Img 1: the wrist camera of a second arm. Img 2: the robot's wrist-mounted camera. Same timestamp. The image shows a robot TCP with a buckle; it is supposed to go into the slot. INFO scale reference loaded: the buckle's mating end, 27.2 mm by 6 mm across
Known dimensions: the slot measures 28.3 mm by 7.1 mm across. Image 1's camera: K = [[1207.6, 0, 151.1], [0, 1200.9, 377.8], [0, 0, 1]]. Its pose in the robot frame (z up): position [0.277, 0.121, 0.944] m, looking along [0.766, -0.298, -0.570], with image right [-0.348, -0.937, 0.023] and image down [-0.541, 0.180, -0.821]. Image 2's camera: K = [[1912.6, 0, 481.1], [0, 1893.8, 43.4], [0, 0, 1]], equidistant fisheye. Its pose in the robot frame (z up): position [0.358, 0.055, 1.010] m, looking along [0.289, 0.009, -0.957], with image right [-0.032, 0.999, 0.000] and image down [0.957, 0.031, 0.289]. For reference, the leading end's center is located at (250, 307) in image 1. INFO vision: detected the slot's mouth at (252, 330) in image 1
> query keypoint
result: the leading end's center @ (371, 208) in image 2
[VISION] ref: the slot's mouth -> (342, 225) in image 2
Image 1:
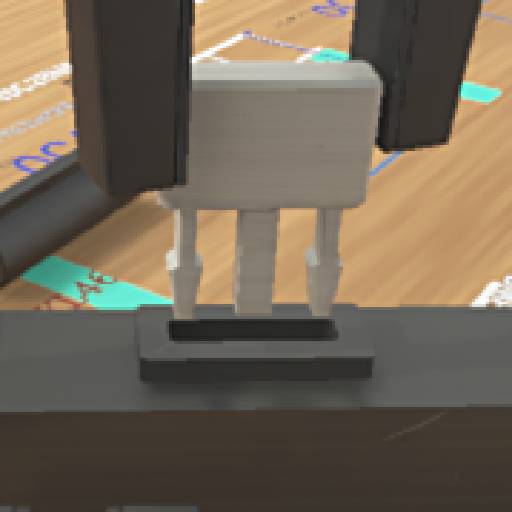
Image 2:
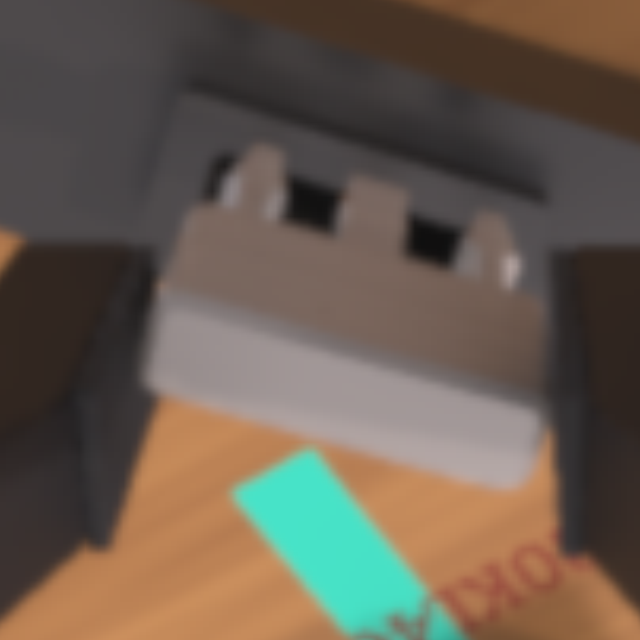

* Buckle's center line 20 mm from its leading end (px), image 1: (260, 193)
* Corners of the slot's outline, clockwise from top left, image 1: (166, 319), (332, 318), (340, 340), (169, 342)
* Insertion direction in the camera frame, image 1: [-0.02, 0.82, 0.57]
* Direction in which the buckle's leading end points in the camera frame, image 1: [-0.02, 0.82, 0.57]
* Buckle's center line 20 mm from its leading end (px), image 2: (358, 296)
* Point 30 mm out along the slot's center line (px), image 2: (317, 359)
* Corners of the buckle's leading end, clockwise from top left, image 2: (254, 142), (506, 216), (486, 272), (237, 199)
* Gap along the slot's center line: 8 mm
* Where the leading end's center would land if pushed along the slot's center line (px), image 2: (376, 178)
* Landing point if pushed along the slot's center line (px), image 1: (247, 349)

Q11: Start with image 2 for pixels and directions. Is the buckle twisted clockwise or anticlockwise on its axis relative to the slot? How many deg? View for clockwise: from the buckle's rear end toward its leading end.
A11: 1° anticlockwise

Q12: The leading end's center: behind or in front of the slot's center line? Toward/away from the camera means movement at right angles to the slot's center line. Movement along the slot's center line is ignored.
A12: In front

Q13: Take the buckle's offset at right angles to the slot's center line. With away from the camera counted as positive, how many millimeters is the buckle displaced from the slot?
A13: -6 mm

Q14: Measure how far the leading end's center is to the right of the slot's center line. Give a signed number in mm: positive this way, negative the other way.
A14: +3

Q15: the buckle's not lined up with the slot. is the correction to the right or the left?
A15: to the left

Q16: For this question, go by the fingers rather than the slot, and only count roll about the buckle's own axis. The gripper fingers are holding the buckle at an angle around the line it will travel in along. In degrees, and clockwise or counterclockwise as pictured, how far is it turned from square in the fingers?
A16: 18 degrees, clockwise

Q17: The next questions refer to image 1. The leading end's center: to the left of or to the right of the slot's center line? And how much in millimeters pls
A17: 1 mm left

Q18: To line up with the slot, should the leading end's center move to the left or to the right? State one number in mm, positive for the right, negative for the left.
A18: +1
